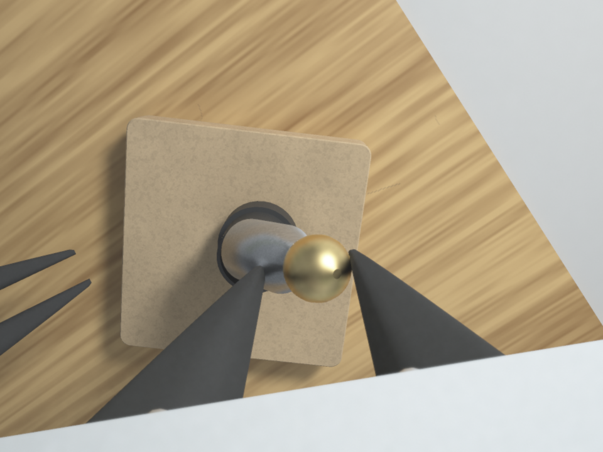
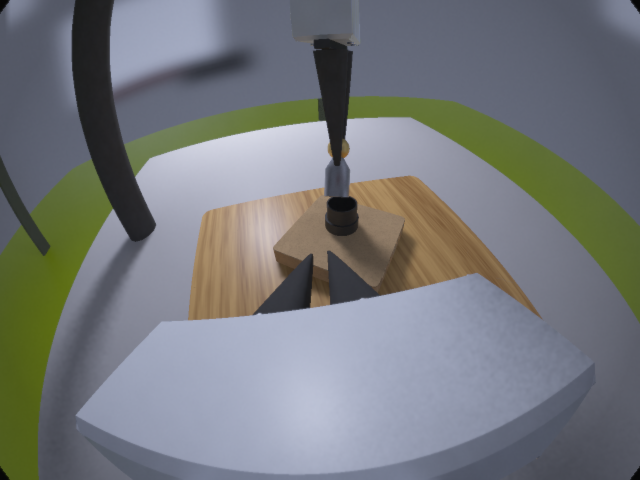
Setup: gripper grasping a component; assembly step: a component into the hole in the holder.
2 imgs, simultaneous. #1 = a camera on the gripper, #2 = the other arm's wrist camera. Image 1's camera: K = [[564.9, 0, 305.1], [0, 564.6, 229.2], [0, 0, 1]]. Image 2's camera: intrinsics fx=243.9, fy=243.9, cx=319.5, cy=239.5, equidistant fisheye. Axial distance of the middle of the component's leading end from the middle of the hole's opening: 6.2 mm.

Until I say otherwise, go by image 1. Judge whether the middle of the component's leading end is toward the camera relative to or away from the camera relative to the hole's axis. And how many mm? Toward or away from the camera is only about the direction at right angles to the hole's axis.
Toward, 4.6 mm
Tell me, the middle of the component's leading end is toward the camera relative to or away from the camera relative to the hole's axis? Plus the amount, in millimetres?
Toward, 4.6 mm
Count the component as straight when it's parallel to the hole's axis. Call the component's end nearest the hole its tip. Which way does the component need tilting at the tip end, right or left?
Right
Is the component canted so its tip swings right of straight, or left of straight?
Left
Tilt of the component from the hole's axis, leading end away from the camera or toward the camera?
Away
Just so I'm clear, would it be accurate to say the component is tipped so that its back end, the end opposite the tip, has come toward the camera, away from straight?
Yes
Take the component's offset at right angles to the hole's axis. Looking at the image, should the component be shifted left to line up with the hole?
No
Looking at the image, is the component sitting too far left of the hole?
Yes
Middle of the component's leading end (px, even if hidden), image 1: [249, 249]
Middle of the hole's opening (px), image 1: [254, 257]
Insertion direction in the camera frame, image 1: [0.00, -0.26, 0.96]
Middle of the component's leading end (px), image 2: [336, 197]
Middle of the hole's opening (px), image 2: [342, 203]
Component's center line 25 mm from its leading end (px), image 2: [337, 169]
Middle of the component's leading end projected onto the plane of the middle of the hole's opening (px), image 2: [336, 202]
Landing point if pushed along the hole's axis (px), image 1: [251, 245]
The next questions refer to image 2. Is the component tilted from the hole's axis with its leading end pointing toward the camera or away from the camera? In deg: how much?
Toward, 33 degrees
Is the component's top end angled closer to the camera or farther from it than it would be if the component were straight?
It's angled farther from the camera.
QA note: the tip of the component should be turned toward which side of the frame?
Right
